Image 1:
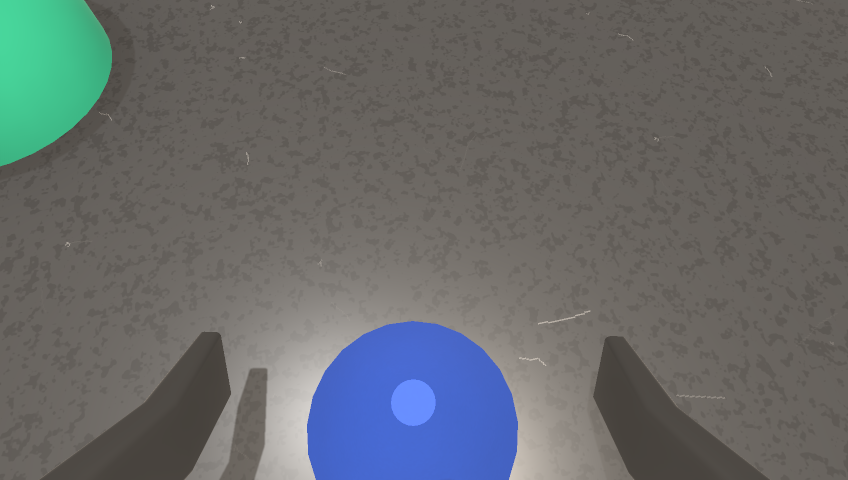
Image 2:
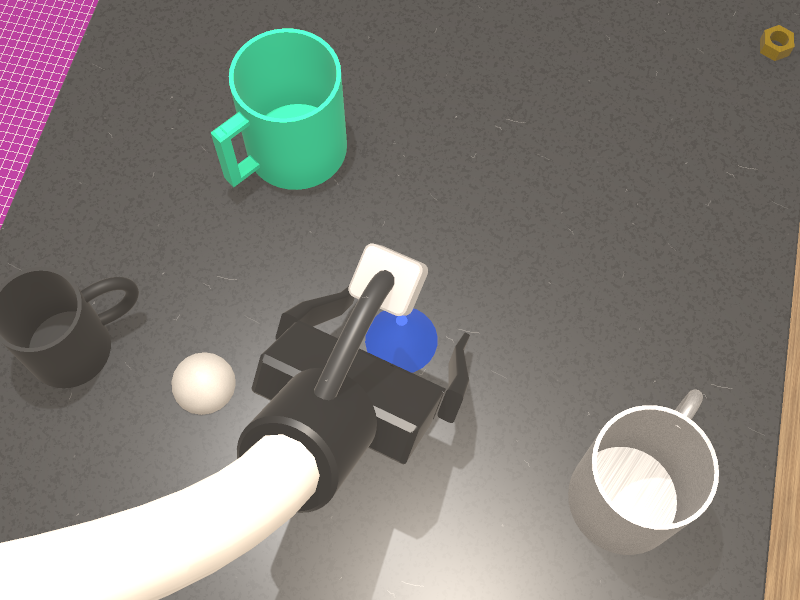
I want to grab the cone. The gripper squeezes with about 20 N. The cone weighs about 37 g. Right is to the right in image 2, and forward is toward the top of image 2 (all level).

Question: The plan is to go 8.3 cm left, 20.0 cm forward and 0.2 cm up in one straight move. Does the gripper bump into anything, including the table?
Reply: Yes.
